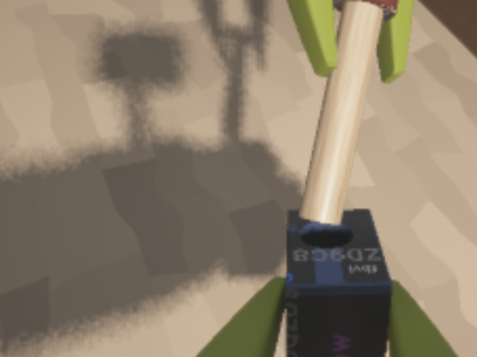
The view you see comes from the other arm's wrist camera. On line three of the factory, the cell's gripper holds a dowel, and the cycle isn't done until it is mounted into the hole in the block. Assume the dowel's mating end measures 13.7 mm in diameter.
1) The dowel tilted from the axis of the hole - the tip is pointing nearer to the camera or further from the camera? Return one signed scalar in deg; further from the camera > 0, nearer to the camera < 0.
-25

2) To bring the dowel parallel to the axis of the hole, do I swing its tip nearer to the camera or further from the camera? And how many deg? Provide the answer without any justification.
further, 25°

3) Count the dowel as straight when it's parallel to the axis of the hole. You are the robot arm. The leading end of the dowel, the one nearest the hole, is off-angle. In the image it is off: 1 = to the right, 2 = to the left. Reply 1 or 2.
2

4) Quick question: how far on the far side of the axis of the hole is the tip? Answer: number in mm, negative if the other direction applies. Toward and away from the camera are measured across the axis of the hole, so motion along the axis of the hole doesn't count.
2

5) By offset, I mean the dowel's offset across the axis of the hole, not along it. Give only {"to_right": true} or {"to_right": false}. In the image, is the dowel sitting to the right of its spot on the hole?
{"to_right": false}

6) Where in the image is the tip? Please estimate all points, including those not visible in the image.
[319, 220]

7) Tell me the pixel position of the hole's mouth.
[326, 234]

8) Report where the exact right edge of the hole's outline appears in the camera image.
[353, 234]

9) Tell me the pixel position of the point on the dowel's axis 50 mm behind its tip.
[350, 70]

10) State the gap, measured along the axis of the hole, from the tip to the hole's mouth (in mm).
4 mm

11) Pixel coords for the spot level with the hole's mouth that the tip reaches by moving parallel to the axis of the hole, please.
[319, 231]
